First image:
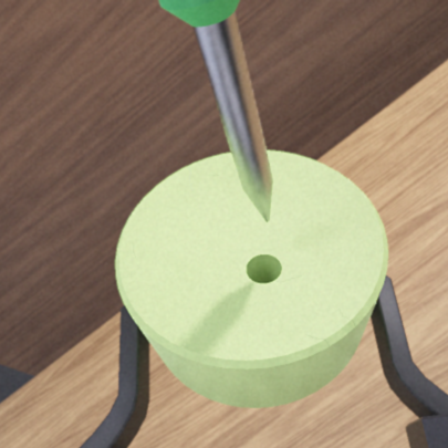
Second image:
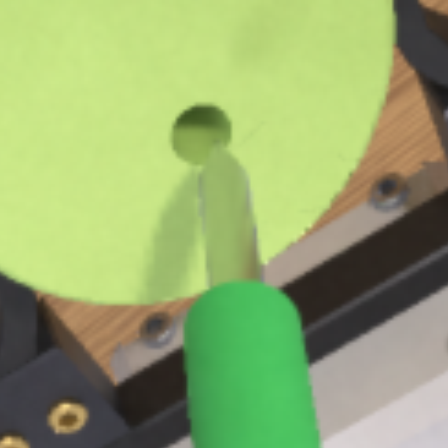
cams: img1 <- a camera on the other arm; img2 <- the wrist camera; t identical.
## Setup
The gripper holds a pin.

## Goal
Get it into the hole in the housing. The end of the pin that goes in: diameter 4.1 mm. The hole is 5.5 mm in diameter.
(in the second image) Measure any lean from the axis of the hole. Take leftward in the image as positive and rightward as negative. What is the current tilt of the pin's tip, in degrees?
-10°
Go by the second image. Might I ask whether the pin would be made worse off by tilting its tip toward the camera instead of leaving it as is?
No
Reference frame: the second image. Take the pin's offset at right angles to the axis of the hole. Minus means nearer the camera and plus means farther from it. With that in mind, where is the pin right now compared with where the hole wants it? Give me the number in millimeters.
-3 mm
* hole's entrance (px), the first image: [263, 268]
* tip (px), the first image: [267, 220]
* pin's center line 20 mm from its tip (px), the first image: [224, 61]
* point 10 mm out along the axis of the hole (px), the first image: [260, 221]
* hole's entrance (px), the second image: [201, 135]
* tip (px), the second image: [218, 143]
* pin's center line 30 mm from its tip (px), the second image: [247, 370]
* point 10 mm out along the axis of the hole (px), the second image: [233, 201]
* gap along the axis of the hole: 7 mm
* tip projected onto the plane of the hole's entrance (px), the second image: [197, 98]
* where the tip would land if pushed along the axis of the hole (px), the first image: [269, 251]
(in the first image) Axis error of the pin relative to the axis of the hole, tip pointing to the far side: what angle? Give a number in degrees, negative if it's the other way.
-7
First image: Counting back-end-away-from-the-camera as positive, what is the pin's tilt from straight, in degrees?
7 degrees
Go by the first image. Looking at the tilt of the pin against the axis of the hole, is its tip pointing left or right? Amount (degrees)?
right, 10 degrees
